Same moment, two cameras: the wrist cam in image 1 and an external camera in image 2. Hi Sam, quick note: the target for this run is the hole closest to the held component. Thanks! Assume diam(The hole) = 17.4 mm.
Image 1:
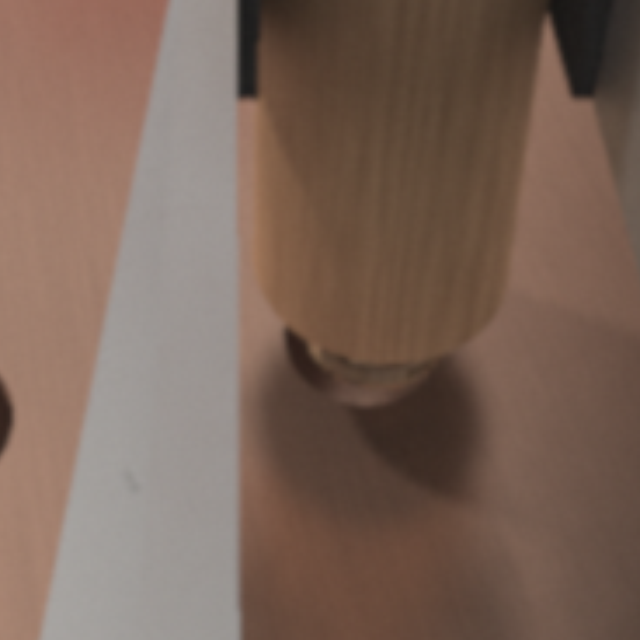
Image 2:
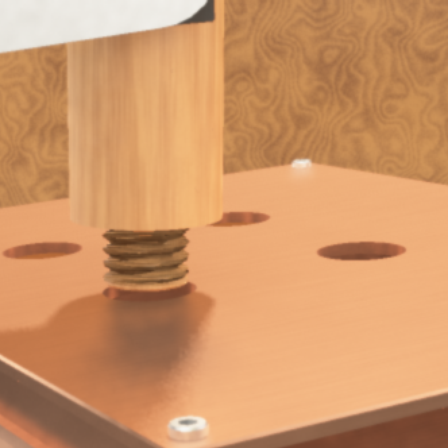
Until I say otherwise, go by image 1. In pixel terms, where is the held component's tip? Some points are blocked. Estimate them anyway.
(374, 332)
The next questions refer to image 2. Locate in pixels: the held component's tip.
(146, 282)
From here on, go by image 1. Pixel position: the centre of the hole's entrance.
(360, 335)
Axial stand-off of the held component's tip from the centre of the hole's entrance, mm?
1.8 mm
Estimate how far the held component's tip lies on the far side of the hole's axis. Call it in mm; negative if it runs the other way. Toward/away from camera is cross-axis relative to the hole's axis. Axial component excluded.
-0.7
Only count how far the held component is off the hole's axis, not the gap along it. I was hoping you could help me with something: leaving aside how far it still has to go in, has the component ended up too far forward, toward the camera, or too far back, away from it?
forward
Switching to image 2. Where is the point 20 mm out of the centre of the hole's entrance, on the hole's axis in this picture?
(143, 181)
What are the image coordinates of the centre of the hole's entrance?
(149, 289)
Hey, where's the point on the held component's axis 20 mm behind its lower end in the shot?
(145, 172)
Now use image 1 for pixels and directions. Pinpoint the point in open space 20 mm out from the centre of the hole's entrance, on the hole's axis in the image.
(370, 214)
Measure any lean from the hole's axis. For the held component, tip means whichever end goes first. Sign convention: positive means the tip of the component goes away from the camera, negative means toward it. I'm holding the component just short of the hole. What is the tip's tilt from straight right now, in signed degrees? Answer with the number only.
-3
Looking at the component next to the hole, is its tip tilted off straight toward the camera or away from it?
Its tip is tilted off toward the camera.
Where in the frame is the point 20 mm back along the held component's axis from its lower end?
(384, 201)
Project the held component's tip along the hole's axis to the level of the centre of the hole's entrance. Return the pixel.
(373, 342)
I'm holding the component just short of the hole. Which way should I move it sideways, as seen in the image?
Left.
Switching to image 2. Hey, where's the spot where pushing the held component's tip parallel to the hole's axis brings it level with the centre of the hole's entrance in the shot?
(146, 291)
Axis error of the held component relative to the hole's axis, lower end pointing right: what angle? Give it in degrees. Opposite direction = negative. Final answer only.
-3
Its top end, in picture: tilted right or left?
right
